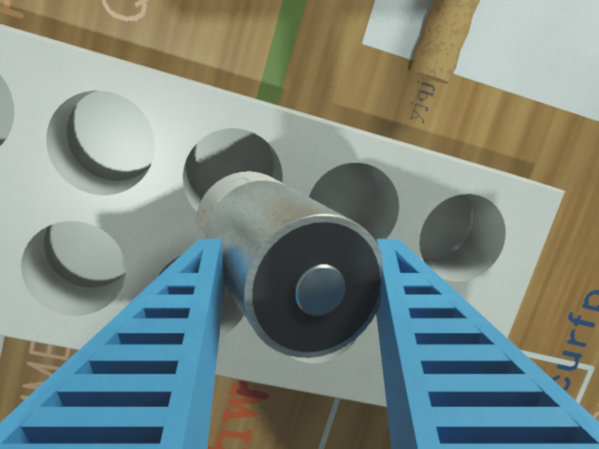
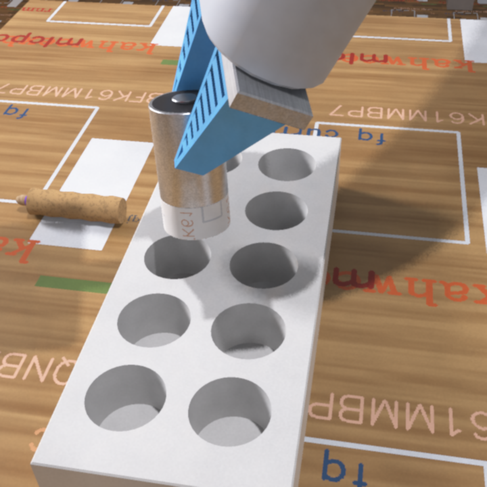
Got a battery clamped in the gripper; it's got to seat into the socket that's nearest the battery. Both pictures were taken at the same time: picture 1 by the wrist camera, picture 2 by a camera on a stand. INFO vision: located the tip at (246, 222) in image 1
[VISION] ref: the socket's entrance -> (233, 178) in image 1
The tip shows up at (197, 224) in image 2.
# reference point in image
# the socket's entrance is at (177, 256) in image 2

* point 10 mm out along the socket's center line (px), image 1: (235, 185)
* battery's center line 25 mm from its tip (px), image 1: (275, 249)
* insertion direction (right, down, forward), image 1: [-0.15, -0.25, 0.96]
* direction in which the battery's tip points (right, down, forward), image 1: [-0.33, -0.23, 0.92]
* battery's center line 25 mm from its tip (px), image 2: (191, 165)
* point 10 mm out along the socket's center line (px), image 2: (175, 236)
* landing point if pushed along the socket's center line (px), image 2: (199, 249)
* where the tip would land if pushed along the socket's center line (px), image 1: (243, 210)
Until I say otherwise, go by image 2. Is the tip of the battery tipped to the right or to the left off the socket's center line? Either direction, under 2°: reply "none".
none
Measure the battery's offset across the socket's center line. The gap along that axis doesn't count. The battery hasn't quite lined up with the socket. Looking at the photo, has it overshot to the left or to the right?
It has overshot to the right.
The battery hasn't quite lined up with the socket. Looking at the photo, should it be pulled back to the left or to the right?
It should be pulled back to the left.
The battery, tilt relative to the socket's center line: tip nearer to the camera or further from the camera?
nearer
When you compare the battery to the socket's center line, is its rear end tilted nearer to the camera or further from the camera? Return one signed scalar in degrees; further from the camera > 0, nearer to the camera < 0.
11
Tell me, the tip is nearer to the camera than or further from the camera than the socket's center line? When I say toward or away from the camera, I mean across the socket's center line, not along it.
further
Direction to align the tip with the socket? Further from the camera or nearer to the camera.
nearer
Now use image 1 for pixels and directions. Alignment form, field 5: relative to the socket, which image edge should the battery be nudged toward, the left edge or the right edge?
Left edge
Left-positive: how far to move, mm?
2.5 mm
